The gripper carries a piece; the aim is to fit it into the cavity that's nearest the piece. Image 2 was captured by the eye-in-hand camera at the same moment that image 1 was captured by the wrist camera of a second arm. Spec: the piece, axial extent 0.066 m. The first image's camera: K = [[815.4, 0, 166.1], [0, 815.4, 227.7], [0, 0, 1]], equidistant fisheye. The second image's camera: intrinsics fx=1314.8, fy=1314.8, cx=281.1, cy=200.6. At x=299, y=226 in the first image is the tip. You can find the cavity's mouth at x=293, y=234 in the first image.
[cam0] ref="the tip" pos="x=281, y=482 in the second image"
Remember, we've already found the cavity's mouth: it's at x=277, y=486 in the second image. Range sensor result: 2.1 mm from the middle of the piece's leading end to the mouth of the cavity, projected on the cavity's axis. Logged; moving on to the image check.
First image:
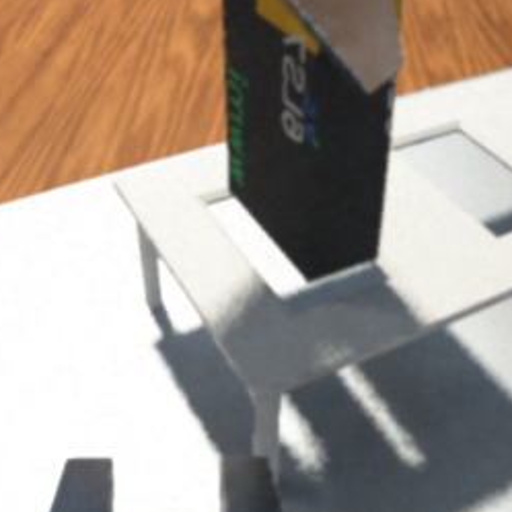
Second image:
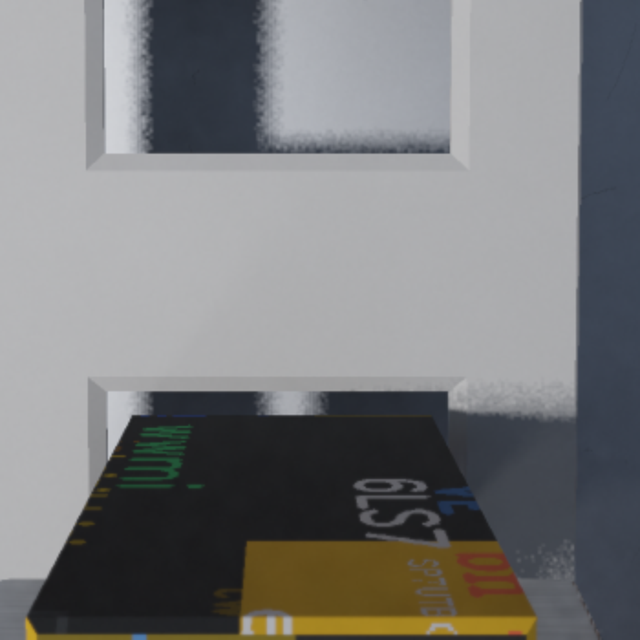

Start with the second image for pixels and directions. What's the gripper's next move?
It's lined up and straight, so slide it straight in.
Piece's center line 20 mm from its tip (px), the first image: x=302, y=144
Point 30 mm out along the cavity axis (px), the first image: x=296, y=109
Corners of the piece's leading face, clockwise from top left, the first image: x=233, y=194, x=290, y=178, x=372, y=261, x=309, y=283
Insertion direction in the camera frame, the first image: [0.07, 0.80, 0.60]
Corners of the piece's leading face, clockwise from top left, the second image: x=140, y=421, x=423, y=421, x=422, y=542, x=140, y=542
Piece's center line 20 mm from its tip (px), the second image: x=281, y=533
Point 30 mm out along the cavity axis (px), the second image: x=276, y=570
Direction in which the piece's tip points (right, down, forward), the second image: [0.00, -0.05, 1.00]
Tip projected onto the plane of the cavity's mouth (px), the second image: x=281, y=477
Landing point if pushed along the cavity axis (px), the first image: x=299, y=234
